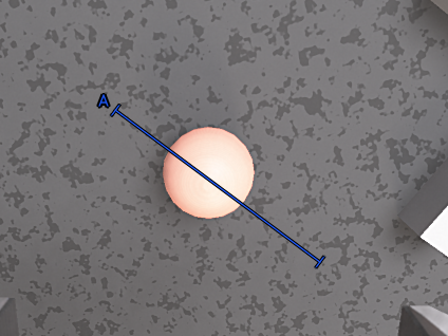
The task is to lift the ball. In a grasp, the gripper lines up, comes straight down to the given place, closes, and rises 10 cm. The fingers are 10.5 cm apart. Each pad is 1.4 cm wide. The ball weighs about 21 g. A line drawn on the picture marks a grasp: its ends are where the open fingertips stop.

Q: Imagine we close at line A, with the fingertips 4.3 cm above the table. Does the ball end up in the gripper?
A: No.
